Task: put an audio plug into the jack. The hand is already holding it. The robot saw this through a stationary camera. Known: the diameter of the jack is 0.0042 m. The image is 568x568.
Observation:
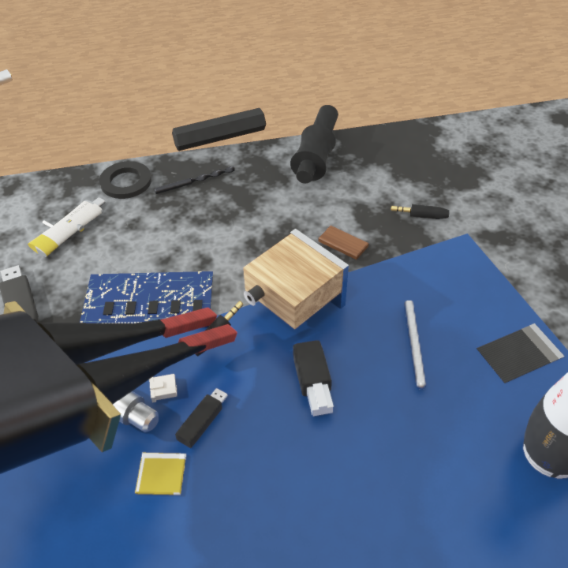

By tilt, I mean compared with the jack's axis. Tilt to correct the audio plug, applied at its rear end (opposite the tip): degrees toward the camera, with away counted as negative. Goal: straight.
14°
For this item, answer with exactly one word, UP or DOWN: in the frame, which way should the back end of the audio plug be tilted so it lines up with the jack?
UP
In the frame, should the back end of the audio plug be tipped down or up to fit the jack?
up
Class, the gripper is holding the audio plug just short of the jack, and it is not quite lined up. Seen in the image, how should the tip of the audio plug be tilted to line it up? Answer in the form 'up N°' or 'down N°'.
down 10°
